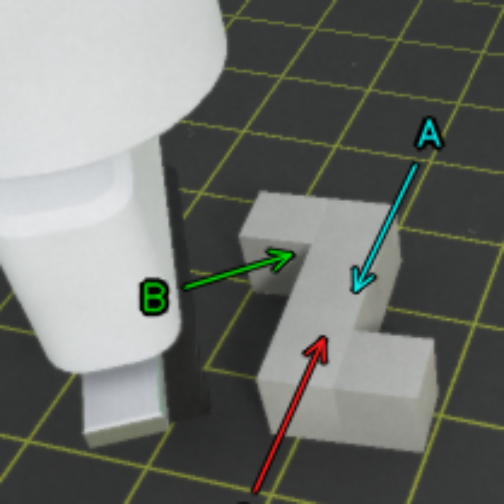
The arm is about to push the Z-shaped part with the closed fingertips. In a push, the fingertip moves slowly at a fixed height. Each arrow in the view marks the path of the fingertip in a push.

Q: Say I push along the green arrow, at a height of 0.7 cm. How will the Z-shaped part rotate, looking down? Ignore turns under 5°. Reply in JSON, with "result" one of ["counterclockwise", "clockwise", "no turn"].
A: {"result": "clockwise"}
